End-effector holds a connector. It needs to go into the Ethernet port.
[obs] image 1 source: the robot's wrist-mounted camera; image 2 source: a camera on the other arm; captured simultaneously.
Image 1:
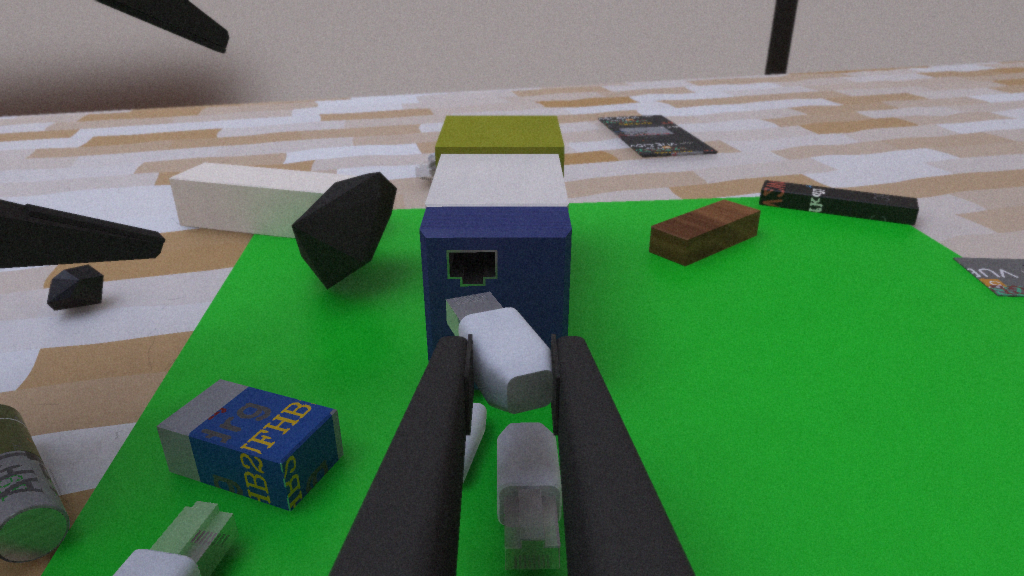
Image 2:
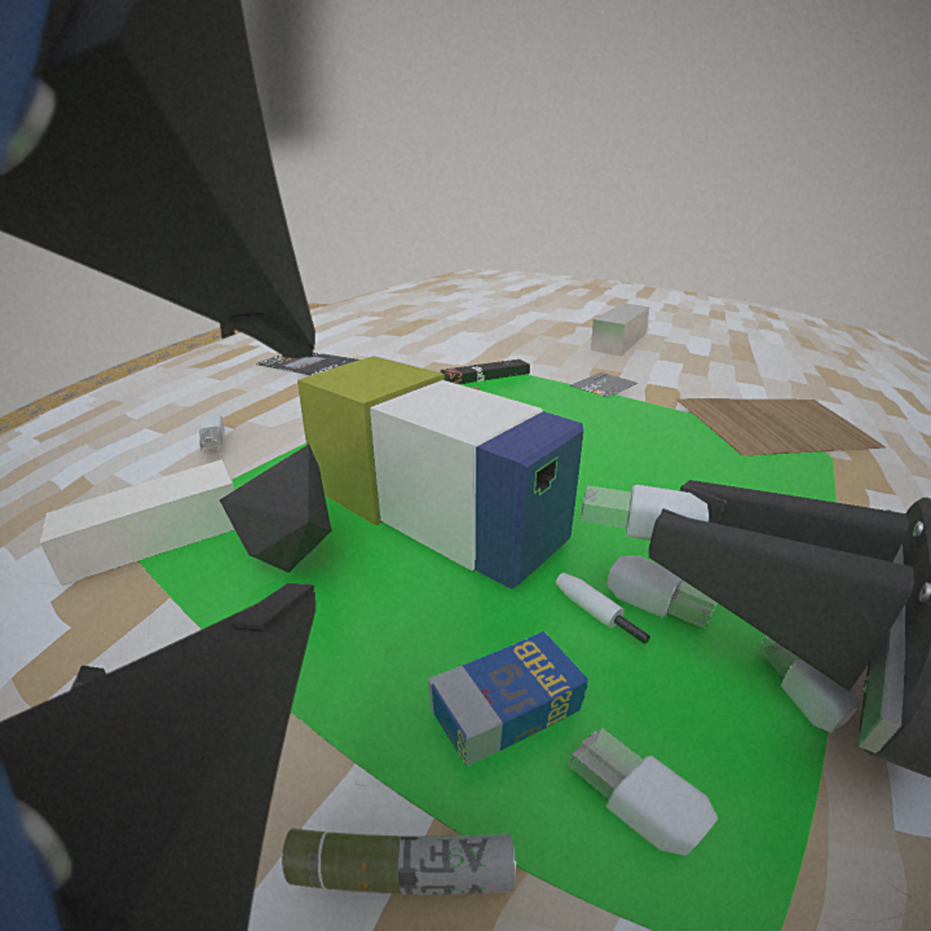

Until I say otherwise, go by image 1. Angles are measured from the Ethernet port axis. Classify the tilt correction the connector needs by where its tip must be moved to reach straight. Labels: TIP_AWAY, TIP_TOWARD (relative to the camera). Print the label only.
TIP_TOWARD
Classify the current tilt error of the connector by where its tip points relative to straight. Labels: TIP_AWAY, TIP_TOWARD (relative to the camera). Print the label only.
TIP_AWAY
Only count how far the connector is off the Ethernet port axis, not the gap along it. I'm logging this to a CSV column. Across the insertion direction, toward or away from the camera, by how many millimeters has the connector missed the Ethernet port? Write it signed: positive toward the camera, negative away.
-5
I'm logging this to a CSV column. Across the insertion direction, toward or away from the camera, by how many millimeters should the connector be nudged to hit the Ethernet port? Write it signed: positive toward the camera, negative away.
5
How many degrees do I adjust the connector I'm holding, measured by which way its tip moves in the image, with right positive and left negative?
21°
